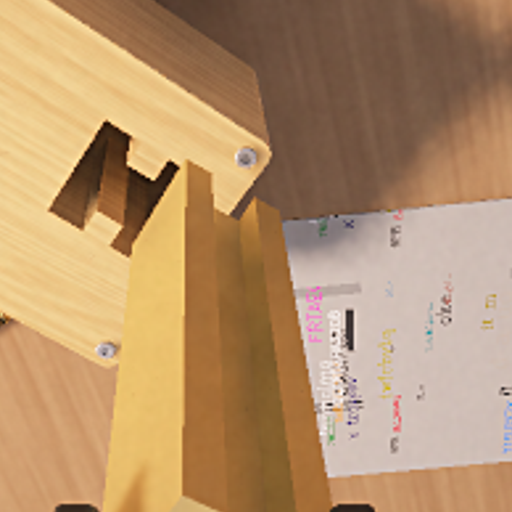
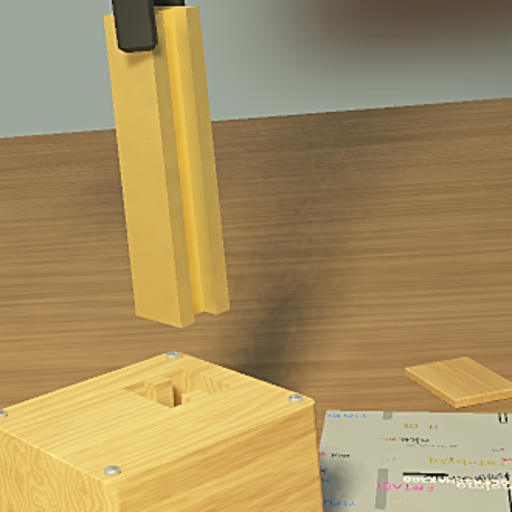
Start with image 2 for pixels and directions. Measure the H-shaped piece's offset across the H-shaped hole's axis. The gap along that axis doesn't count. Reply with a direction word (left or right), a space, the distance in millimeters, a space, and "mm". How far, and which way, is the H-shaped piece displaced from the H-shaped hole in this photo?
right 4.8 mm
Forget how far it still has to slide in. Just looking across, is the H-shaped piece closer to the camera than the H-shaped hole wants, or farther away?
farther away
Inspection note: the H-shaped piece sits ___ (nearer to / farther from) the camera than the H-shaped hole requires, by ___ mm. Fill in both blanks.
Farther from, 18.5 mm
